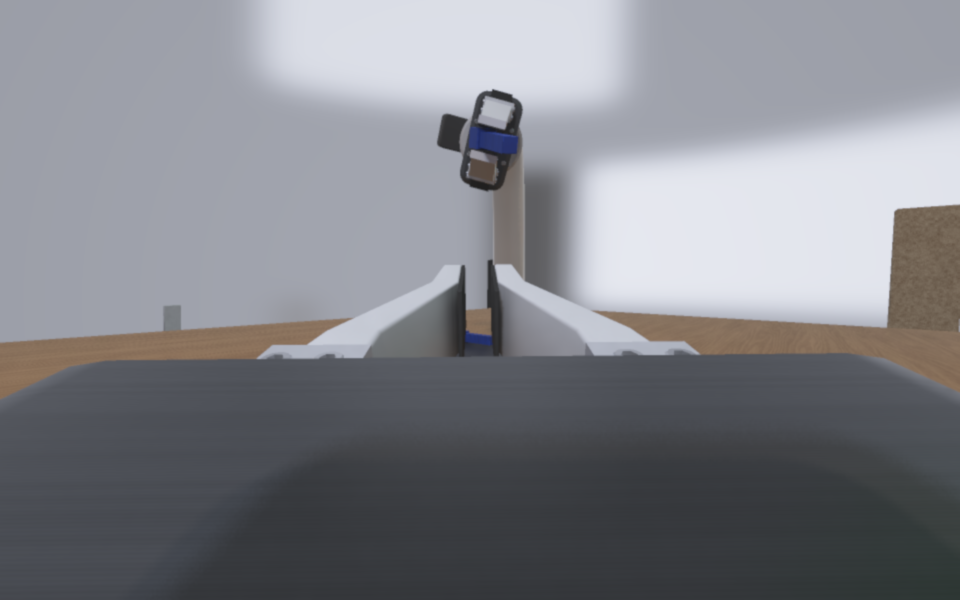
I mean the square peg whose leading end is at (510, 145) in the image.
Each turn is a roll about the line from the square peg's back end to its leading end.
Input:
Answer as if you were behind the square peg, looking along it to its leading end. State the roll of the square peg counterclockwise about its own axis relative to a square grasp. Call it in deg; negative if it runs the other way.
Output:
-10.9
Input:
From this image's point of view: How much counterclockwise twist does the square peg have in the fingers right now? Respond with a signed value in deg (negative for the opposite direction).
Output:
+10.9
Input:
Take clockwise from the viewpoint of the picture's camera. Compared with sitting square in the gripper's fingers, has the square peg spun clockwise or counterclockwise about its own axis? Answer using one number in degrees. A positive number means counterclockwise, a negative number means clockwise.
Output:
+10.9
